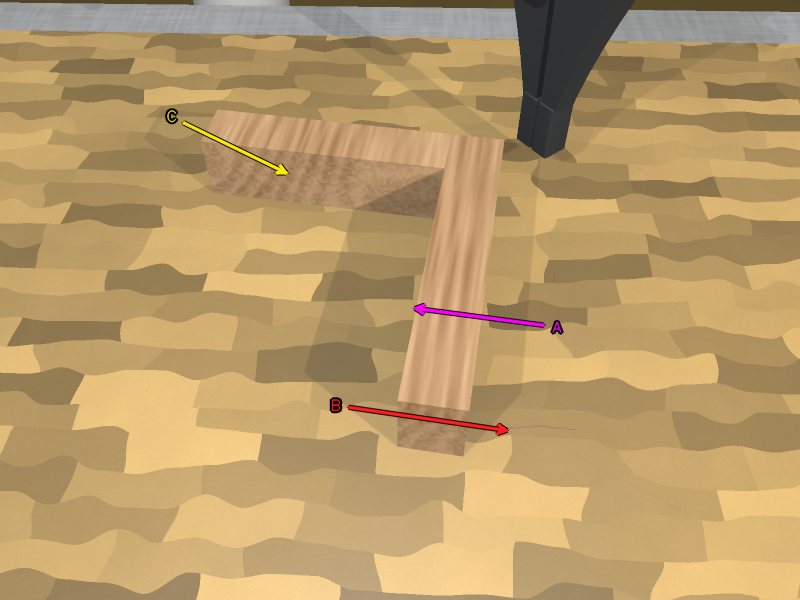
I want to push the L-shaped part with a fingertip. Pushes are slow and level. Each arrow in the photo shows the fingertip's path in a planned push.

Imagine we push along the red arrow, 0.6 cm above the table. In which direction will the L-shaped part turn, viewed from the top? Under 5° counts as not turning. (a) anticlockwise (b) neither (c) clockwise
a
